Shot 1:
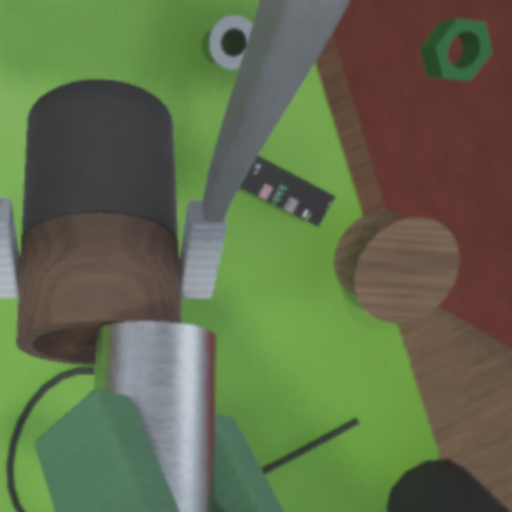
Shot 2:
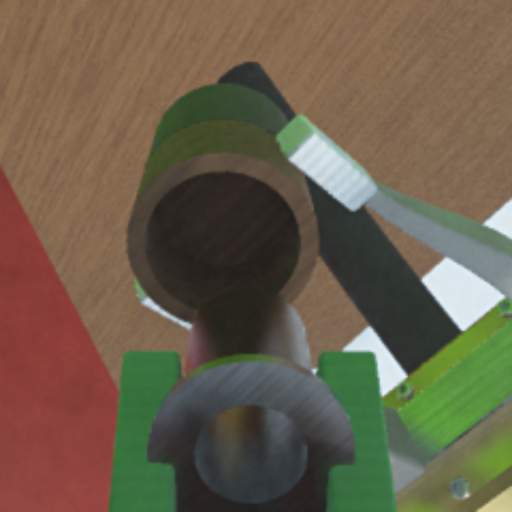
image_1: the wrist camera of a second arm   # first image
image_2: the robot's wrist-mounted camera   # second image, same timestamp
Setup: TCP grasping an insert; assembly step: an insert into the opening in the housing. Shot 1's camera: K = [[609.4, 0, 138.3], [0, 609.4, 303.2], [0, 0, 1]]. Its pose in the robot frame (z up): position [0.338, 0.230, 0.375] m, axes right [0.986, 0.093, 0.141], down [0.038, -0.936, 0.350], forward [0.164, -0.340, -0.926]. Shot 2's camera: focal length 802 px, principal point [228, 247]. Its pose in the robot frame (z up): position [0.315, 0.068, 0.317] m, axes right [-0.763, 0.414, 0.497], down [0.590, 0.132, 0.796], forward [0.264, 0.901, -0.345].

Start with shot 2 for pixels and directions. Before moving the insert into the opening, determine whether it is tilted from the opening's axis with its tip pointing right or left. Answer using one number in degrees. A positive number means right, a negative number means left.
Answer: 0

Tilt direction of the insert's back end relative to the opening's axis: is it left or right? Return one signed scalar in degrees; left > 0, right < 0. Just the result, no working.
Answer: 0

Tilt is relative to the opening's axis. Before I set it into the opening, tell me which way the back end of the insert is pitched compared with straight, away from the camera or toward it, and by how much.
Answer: Toward the camera by 6°

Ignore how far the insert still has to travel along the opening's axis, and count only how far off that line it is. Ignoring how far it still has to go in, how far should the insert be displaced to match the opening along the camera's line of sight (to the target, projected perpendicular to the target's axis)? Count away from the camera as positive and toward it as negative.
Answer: -16.8 mm
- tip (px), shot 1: [157, 335]
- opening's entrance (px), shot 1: [100, 345]
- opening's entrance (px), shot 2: [222, 245]
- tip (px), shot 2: [247, 343]
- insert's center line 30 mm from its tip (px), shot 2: [250, 442]
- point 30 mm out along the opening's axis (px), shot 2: [221, 342]
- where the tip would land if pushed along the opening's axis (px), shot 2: [247, 336]
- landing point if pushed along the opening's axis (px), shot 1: [156, 322]

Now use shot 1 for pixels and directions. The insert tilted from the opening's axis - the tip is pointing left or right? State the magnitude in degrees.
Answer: right, 4°

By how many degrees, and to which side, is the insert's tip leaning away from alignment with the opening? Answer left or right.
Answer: 4 degrees, right
